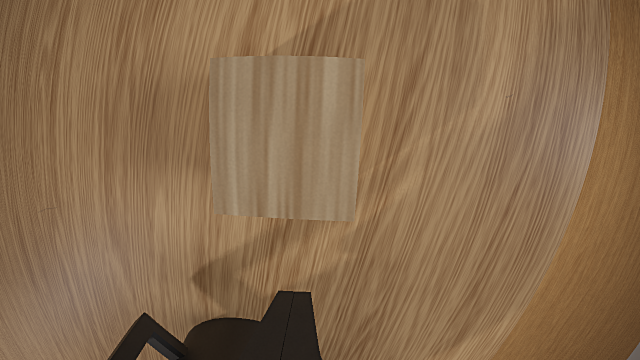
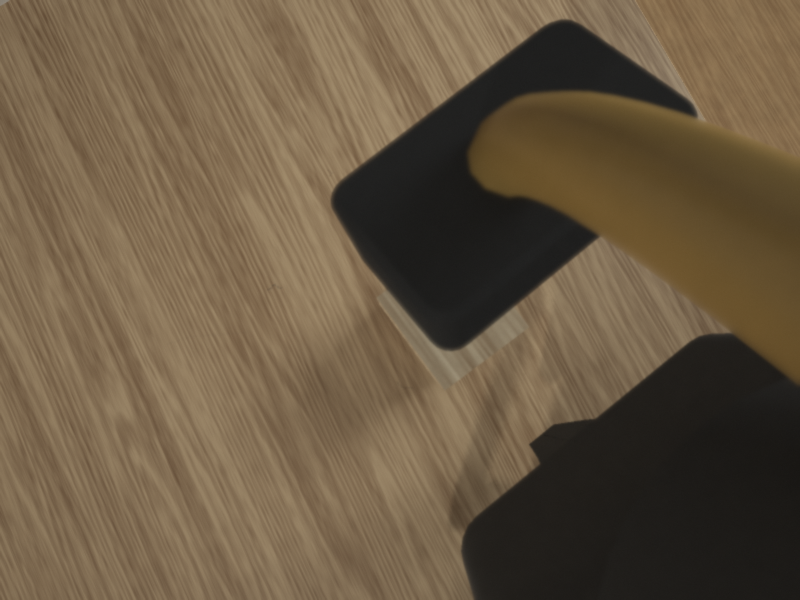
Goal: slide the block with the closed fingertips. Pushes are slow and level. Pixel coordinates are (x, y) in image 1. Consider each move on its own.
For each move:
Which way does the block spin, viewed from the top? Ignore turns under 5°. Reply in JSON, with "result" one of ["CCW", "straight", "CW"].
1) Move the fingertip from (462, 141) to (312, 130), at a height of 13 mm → {"result": "straight"}
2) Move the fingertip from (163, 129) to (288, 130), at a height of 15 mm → {"result": "straight"}
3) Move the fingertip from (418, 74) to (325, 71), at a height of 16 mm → {"result": "CCW"}
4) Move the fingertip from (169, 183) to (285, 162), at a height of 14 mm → {"result": "CCW"}
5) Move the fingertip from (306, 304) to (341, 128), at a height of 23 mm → {"result": "CCW"}
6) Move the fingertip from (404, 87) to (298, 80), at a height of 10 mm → {"result": "CCW"}
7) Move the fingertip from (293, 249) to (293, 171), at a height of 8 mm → {"result": "straight"}
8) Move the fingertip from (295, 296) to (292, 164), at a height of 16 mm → {"result": "straight"}
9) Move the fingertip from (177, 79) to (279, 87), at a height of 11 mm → {"result": "CW"}
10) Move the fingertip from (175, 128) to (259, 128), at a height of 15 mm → {"result": "straight"}
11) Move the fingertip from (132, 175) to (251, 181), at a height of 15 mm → {"result": "CCW"}
